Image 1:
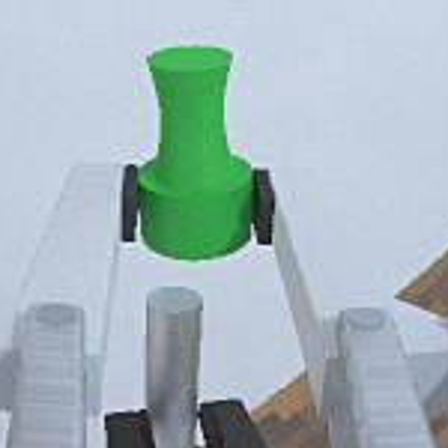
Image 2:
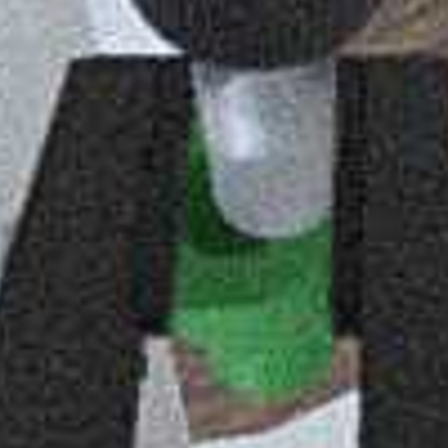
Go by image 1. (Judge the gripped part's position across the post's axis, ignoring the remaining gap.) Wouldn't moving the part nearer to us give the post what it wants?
Yes
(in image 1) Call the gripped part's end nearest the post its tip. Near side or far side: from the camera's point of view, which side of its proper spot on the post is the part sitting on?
Far side
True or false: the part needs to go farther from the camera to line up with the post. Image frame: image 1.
False
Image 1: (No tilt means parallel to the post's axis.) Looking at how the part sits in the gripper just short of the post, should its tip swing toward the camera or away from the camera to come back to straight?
Its tip should swing 4.6° toward the camera.
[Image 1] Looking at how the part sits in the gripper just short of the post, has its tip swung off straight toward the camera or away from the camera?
Its tip has swung 4.6° away from the camera.
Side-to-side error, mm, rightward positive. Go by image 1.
4 mm
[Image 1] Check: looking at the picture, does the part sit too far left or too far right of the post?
Too far right
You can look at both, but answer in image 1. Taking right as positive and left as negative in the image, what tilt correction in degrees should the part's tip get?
-4.2°
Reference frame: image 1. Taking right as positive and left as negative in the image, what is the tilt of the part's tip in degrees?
4.2°
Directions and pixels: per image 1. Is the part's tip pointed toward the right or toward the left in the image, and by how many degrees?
Toward the right, 4.2°
